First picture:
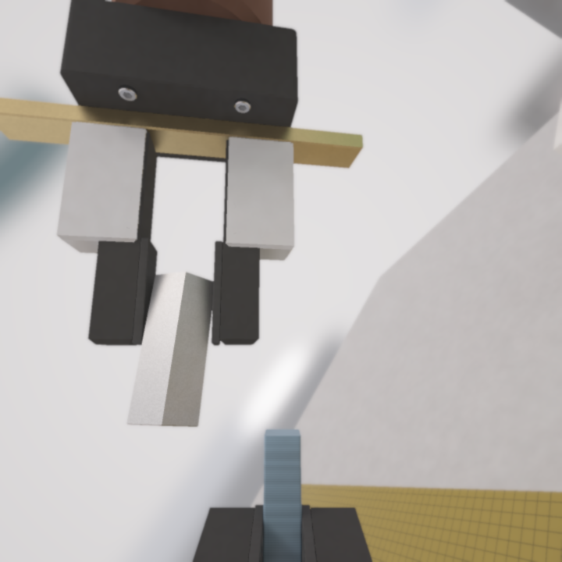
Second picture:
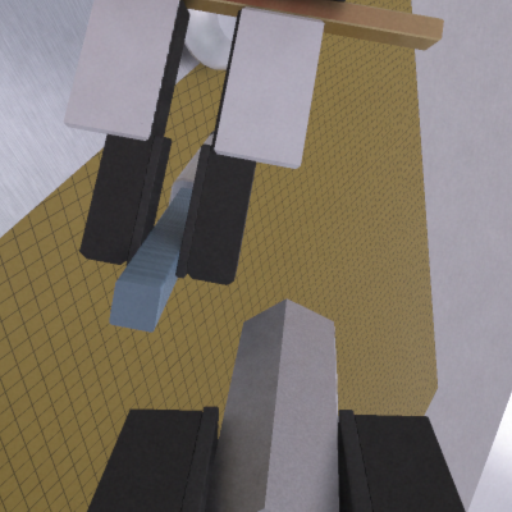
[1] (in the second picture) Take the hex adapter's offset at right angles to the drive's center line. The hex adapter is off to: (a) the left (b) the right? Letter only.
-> b
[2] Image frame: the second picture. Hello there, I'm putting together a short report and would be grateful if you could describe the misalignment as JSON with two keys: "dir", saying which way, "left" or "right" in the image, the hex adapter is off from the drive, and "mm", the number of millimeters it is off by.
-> {"dir": "right", "mm": 32.5}
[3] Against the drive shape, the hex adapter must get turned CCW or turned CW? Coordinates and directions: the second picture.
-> CW
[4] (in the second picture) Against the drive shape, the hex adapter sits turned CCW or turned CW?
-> CCW
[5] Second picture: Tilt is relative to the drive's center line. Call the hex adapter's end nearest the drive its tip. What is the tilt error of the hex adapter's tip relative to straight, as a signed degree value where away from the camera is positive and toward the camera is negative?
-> -9°
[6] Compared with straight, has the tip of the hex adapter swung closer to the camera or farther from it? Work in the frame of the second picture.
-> closer
